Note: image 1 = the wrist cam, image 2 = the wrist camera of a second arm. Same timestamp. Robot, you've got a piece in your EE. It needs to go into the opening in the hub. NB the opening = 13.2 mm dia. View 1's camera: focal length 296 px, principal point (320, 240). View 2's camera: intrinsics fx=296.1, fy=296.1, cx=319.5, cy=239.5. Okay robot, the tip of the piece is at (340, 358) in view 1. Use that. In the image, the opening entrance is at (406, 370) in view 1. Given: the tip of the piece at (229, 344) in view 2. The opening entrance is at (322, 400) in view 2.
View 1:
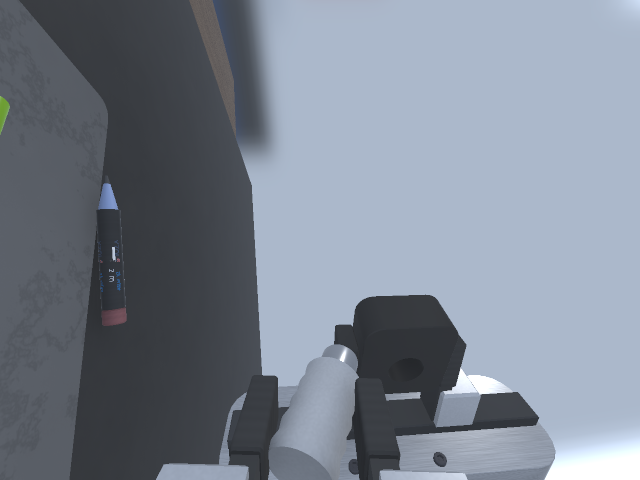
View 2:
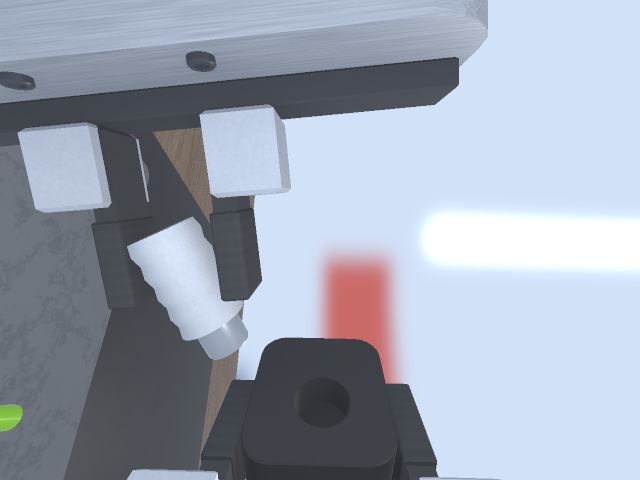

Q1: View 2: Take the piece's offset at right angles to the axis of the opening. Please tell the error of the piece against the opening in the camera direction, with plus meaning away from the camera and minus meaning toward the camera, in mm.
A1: +18.3 mm

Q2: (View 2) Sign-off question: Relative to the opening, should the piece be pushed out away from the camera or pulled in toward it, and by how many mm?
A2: In toward the camera, 18.3 mm

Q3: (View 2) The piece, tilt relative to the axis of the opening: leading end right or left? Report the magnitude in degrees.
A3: right, 22.3°

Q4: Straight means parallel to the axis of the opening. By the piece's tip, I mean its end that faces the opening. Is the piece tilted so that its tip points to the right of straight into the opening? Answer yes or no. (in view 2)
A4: yes

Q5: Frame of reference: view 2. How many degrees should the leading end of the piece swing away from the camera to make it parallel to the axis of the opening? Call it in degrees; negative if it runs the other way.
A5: +11.2
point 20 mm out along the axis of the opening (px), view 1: (428, 428)
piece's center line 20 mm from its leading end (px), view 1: (320, 413)
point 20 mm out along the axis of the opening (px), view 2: (324, 332)
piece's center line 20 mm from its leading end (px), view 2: (192, 282)
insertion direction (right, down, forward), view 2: [-0.01, 0.92, 0.39]
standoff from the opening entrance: 3.9 mm
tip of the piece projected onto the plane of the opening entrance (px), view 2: (230, 355)
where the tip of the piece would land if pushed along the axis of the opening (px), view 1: (339, 348)

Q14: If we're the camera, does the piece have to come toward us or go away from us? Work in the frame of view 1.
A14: away from us

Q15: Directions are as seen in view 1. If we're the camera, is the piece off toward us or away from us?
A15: toward us
